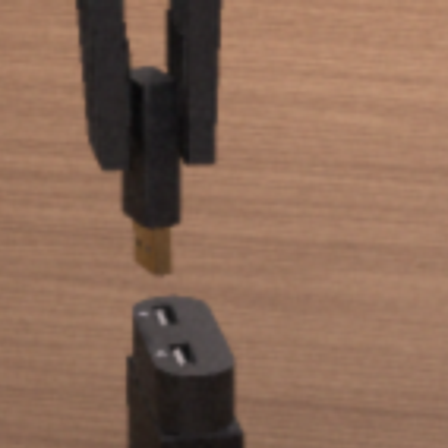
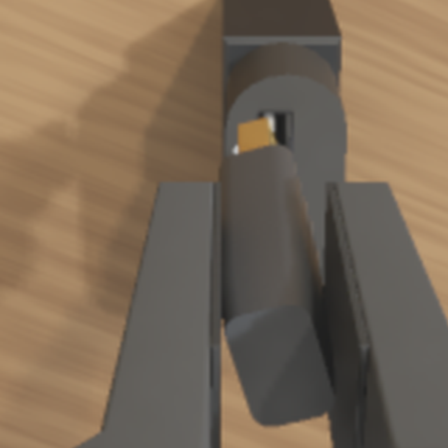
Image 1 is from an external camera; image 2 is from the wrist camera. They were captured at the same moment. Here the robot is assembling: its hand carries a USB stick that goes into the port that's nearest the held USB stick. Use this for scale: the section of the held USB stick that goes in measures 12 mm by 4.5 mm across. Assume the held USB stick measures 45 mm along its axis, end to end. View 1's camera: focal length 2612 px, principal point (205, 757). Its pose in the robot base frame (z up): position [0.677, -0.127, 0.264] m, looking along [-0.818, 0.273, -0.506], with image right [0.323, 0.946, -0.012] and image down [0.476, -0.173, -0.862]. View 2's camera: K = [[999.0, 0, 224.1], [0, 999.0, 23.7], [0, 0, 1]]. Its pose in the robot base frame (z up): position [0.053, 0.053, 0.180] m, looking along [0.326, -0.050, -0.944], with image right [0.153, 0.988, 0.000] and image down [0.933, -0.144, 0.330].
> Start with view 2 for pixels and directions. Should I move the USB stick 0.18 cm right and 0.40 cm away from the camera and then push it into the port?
Not yet. Roll the USB stick 16° clockwise, as seen from its tail end. Then make that move, and push it straight in.
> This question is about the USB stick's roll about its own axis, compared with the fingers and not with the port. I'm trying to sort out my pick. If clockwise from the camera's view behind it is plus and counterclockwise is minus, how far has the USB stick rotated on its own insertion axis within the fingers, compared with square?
-16°
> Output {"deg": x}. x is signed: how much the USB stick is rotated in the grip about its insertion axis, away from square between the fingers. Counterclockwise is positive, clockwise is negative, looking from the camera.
{"deg": 16}
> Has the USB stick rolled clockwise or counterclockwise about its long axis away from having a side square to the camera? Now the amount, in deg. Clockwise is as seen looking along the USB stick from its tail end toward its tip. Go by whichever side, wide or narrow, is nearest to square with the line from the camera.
counterclockwise, 11°
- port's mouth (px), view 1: (165, 314)
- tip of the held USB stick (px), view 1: (152, 267)
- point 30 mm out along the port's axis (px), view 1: (162, 190)
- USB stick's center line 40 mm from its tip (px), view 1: (149, 99)
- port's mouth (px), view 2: (274, 149)
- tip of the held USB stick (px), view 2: (263, 157)
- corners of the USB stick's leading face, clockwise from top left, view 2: (236, 124), (267, 116), (289, 190), (259, 197)
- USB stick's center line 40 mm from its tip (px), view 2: (277, 333)
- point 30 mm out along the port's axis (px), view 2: (286, 257)
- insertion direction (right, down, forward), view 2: [0.00, -0.33, 0.94]
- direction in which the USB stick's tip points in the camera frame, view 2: [0.00, -0.33, 0.94]
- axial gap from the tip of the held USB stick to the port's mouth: 1.03 cm
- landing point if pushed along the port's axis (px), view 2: (260, 126)
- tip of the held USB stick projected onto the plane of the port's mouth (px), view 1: (153, 309)
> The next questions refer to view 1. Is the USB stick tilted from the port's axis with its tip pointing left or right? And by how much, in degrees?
0°
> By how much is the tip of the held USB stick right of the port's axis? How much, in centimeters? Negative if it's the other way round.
-0.27
